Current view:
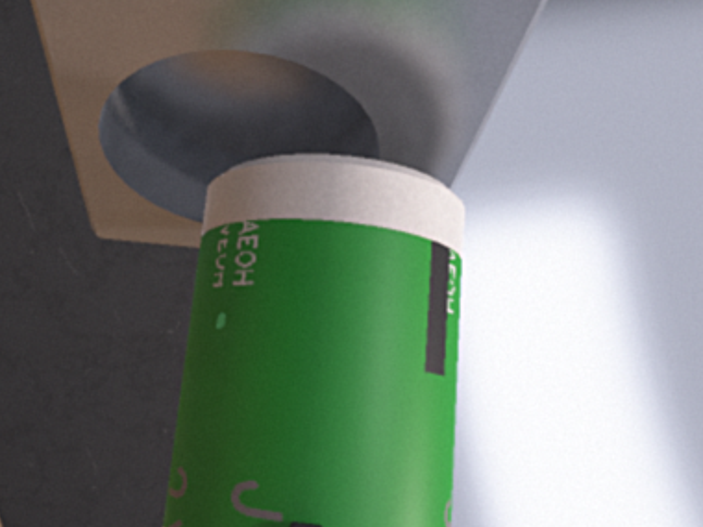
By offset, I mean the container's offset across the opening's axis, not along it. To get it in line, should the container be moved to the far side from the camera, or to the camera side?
To the camera side, 1.8 mm.

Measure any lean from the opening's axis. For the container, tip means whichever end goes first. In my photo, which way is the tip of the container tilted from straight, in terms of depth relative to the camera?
Toward the camera

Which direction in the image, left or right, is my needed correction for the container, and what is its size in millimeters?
Left, 18.5 mm

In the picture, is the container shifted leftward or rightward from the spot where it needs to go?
It's shifted rightward.

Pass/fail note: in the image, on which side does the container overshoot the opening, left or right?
Right
